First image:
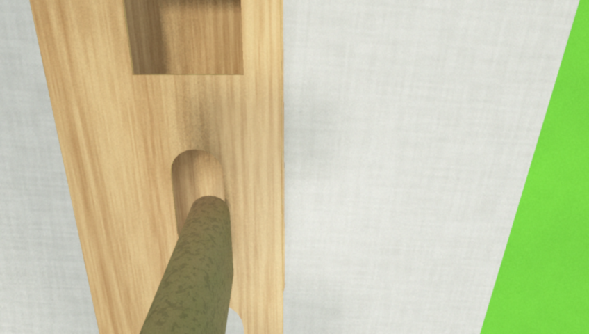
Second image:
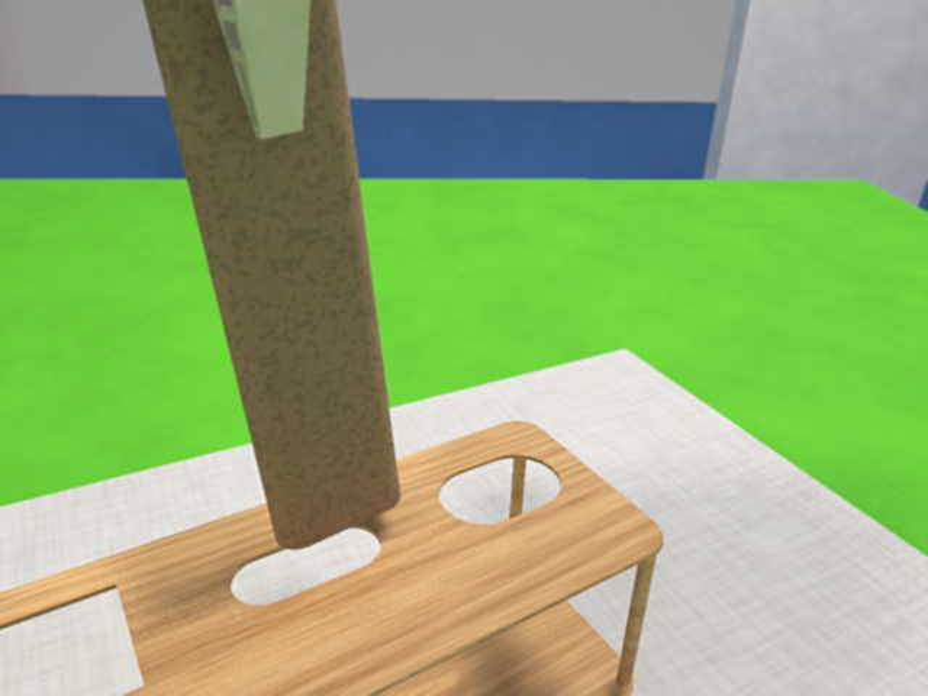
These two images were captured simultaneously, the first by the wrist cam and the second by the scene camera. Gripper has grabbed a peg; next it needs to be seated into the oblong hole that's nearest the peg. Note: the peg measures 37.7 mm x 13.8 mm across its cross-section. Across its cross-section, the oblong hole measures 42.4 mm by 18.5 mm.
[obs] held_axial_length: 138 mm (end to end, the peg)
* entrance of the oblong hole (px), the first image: (199,204)
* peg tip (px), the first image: (212,244)
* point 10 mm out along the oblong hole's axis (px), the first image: (194,217)
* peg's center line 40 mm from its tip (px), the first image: (194,313)
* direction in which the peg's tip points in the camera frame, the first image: [-0.05, -0.32, 0.95]
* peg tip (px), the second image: (339,514)
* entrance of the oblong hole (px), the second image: (308,561)
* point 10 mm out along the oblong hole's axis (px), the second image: (305,534)
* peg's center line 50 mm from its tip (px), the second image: (311,363)
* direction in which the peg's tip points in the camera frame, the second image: [0.06, 0.87, 0.49]
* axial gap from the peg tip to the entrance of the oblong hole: 7.9 mm
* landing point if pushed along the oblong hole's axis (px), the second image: (341,535)
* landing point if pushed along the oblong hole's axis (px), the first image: (215,232)
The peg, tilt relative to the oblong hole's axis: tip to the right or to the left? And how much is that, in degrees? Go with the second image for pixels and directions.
right, 5°
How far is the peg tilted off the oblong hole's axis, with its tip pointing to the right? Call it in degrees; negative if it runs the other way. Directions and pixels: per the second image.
+5
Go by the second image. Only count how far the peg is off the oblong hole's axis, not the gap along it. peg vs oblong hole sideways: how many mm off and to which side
9.8 mm, right
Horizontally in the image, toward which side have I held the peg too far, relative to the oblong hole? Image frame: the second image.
The right.
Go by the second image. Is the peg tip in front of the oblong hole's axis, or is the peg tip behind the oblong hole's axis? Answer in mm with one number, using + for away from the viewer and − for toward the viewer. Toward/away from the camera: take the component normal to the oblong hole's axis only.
+8.8
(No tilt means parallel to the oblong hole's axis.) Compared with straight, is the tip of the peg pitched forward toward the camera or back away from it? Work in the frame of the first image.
The tip is pitched back away from the camera.
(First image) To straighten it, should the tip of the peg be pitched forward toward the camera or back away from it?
The tip should be pitched forward toward the camera.
